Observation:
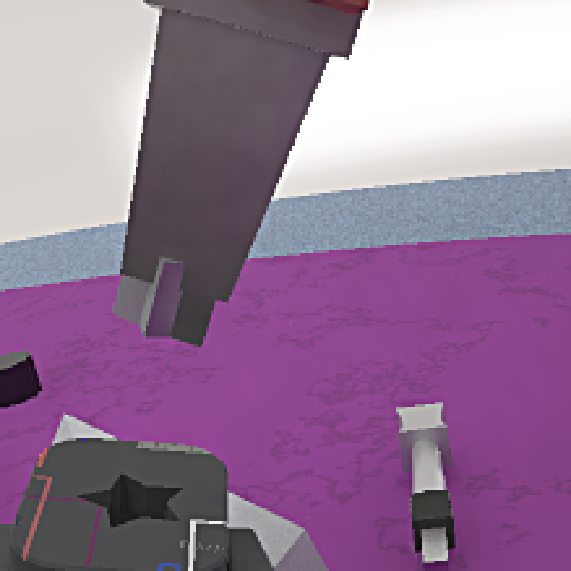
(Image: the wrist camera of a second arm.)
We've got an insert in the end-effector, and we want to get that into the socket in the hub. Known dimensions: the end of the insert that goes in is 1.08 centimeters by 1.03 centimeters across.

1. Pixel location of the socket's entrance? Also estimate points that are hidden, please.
(134,500)
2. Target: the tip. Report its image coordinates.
(161,327)
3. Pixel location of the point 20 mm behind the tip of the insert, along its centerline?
(210,153)
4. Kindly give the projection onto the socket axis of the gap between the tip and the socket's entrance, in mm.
22.4
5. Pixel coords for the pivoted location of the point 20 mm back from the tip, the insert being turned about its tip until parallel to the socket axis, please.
(171,147)
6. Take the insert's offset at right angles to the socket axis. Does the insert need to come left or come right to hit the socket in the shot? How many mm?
Left, 2.2 mm
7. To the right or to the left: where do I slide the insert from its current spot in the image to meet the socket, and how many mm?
To the left, 2.2 mm
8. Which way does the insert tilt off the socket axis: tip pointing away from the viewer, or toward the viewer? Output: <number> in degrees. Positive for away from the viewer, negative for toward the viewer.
-0.8
